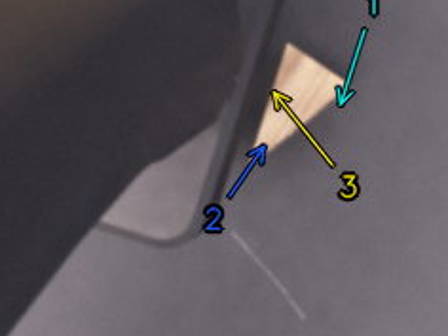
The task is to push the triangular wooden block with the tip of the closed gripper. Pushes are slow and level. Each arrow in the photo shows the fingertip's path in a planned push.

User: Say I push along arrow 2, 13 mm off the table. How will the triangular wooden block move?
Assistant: It slides along with almost no turn.
